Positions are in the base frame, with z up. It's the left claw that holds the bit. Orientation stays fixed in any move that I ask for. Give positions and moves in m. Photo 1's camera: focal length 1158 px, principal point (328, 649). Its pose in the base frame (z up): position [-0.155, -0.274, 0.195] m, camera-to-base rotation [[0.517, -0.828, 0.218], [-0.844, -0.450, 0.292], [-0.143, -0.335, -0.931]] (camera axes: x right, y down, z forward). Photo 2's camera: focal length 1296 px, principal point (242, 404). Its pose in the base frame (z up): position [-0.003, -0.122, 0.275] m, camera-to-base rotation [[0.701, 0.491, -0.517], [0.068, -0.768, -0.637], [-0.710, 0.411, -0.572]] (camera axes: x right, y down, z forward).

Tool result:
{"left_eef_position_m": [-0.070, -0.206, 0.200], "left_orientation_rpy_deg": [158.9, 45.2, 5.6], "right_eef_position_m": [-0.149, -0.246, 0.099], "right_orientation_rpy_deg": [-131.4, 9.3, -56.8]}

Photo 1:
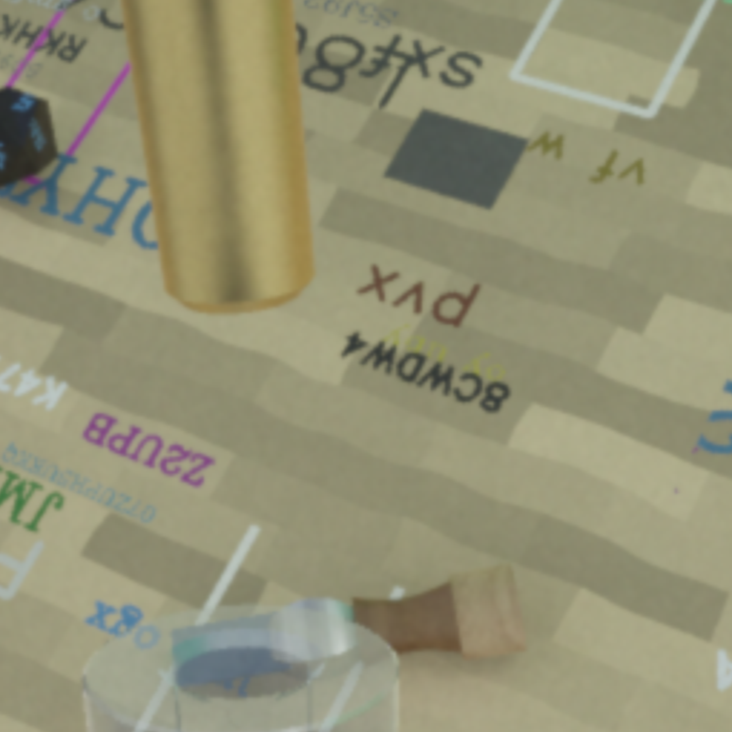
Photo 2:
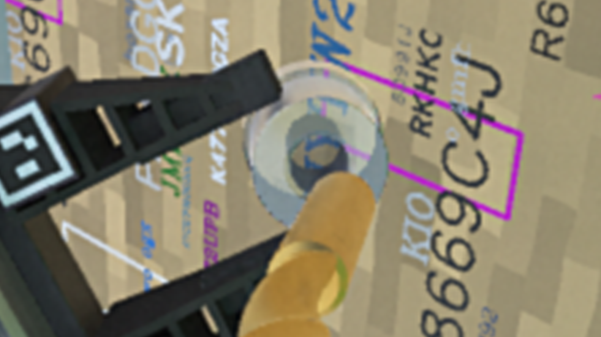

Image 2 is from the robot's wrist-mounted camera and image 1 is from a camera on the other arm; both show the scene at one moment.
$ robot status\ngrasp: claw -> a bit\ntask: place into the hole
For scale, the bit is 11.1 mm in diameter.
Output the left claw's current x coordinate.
-0.070
